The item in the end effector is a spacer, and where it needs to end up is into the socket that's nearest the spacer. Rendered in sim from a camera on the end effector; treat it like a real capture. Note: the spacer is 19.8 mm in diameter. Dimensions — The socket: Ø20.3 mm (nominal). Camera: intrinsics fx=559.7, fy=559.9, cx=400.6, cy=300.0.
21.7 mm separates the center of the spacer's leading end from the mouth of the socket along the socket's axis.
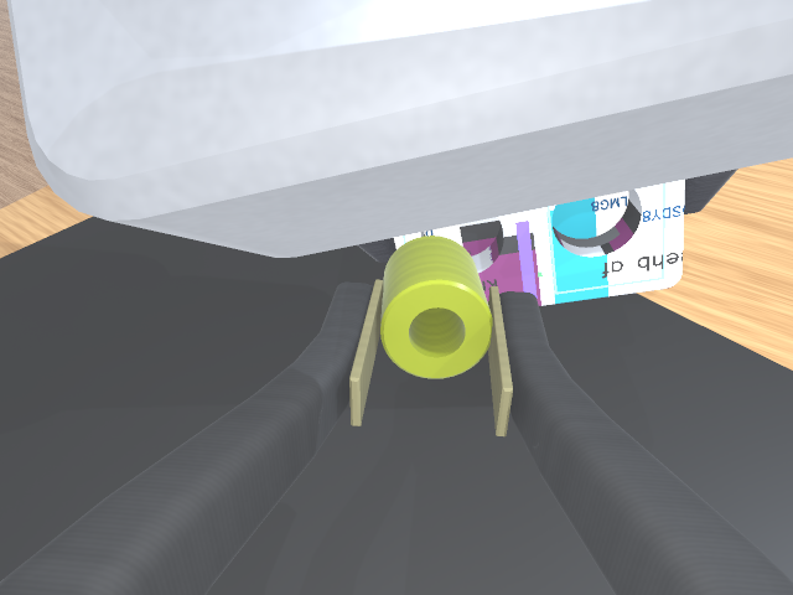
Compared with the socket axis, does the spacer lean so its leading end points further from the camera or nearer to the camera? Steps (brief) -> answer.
If it were straight, the spacer would be seen about 27° from end-on
It's seen about 24° from end-on
Its rear end leans 27 - 24 = 3° nearer to the camera, so its leading end points further from the camera
Answer: Further
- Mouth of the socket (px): (461, 239)
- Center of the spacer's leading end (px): (430, 280)
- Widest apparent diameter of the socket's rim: 84 px
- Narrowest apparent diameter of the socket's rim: 76 px
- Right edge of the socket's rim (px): (503, 240)
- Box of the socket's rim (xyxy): [420, 199, 503, 276]
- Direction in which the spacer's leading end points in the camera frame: [0.00, -0.44, 0.90]
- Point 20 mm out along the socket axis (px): (463, 276)
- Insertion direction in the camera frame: [0.08, -0.49, 0.87]
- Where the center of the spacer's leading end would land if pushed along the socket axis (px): (433, 239)
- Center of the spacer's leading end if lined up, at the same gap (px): (463, 280)
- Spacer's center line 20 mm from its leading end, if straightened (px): (426, 331)
